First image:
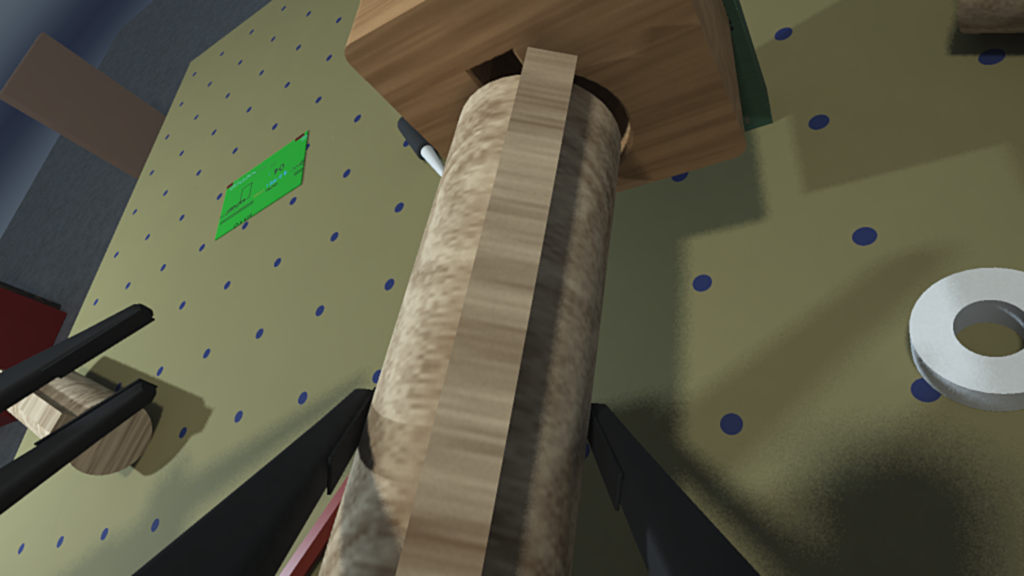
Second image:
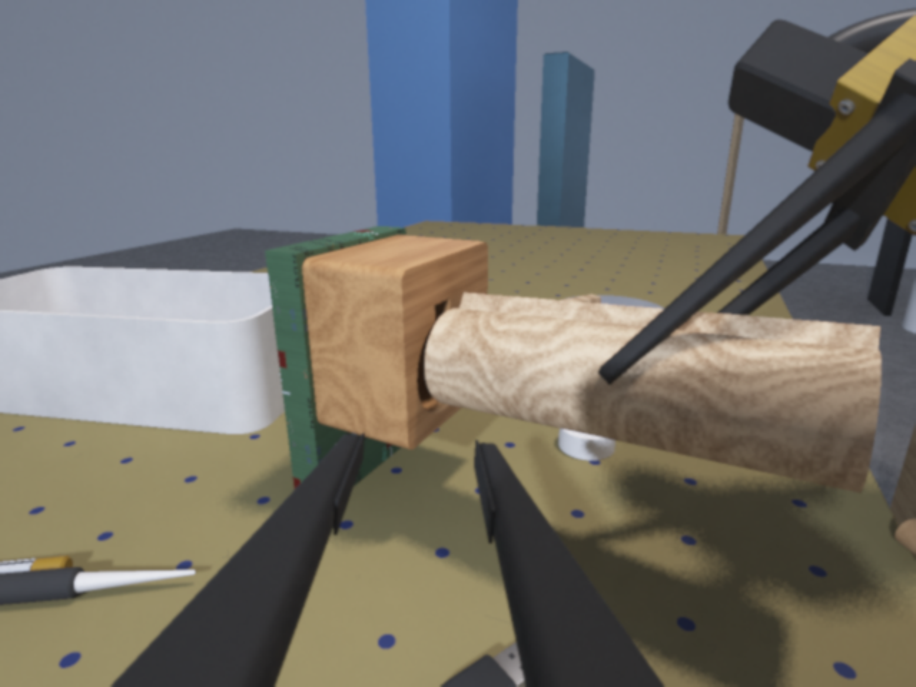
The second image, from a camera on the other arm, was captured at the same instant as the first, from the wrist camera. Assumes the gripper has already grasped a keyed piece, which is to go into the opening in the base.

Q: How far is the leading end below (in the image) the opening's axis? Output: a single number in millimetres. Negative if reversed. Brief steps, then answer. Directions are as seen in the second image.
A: Leading end at (453,356), opening at (443,364)
Gap along the axis ≈ 4.8 mm
Pushed straight in, it lands at (443,354)
Its miss has a component of 9.5 px up in the image
Scale that way ≈ 2.3 px/mm
Offset = 9.5 / 2.3 = 4.1 mm
So: -4.1

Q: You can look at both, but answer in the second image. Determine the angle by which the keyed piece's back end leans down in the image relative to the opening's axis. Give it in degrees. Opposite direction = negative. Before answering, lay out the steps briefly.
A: Leading end at (453,356)
50 mm back along its center line: (562,373)
If it were straight, that would be at (565,377)
The difference has a component of 3.5 px up in the image
At about 2.6 px/mm, that's 3.5 / 2.6 = 1.3 mm
Its back end leans asin(1.3 / 50) = 1° that way, so its leading end points down in the image
So: -1

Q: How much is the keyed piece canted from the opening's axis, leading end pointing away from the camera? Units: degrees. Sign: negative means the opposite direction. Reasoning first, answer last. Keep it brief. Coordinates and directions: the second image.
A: Leading end at (453,356)
50 mm back along its center line: (562,373)
If it were straight, that would be at (565,377)
The difference has a component of 3.2 px closer to the camera
At about 0.7 px/mm, that's 3.2 / 0.7 = 4.6 mm
Its back end leans asin(4.6 / 50) = 5° that way, so its leading end points farther from the camera
So: 5

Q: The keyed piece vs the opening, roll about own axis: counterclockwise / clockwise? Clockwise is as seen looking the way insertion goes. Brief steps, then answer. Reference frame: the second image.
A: Across its leading end, its midline runs from (437,410) to (467,304)
Matched to the opening, that would run from (456,407) to (449,301)
So it's rolled about 36° clockwise
So: clockwise

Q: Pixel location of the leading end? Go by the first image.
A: (538,141)

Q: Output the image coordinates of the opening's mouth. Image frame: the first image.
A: (548,138)

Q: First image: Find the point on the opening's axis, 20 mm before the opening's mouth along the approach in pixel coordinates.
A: (544,199)

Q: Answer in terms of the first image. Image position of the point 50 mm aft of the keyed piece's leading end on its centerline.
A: (502,313)

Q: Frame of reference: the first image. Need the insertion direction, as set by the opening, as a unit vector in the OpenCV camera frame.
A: [0.08, -0.87, 0.48]

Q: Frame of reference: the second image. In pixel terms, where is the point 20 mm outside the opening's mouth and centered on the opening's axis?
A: (485,372)

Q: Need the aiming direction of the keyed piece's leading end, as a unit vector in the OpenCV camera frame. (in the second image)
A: [-0.83, -0.11, 0.54]

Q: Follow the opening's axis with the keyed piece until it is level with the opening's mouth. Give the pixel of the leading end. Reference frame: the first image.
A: (540,127)

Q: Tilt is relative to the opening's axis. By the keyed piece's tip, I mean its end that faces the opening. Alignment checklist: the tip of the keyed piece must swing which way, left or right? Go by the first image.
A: left

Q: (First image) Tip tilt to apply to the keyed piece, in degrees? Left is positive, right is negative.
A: +5°

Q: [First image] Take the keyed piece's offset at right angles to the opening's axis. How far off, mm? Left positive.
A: 2.5 mm

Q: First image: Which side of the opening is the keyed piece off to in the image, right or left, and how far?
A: Left, 2.5 mm
